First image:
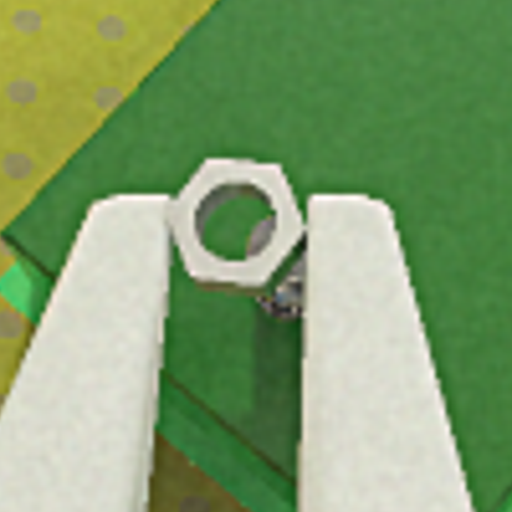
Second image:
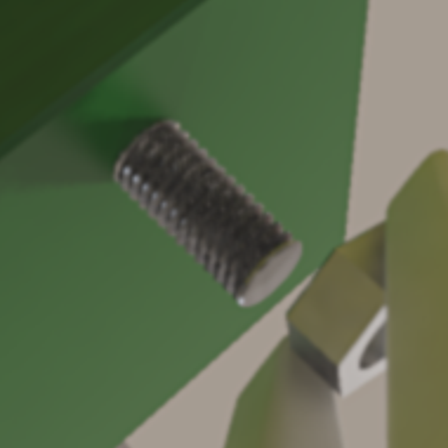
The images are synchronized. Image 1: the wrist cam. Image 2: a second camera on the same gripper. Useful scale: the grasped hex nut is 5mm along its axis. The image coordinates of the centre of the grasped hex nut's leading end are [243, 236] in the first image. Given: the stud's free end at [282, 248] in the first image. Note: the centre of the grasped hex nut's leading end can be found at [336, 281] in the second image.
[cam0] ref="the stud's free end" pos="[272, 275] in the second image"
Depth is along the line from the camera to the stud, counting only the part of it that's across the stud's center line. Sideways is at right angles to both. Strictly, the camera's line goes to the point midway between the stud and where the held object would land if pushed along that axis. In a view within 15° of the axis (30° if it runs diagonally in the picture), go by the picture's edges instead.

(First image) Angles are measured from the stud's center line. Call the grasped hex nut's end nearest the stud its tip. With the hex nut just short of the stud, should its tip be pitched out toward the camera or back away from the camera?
Out toward the camera
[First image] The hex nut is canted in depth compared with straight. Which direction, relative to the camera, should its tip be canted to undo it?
Toward the camera
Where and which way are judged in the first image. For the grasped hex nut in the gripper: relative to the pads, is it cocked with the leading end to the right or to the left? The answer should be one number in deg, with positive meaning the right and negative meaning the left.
4
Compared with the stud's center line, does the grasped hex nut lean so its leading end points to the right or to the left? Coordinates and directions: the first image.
Right
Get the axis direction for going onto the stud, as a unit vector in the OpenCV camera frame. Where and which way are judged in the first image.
[0.04, 0.41, 0.91]
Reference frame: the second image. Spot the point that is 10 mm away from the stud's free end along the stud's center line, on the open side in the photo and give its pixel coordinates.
[377, 378]
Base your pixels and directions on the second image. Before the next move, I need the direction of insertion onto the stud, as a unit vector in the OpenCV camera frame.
[-0.71, -0.62, 0.33]
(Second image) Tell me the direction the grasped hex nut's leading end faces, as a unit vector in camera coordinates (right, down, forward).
[-0.72, -0.58, 0.38]
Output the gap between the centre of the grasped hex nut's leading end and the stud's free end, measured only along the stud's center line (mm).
3.8
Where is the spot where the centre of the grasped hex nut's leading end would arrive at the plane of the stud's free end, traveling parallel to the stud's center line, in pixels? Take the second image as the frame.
[296, 243]
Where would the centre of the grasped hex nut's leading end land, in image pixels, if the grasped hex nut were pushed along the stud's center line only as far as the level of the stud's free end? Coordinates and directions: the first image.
[246, 249]
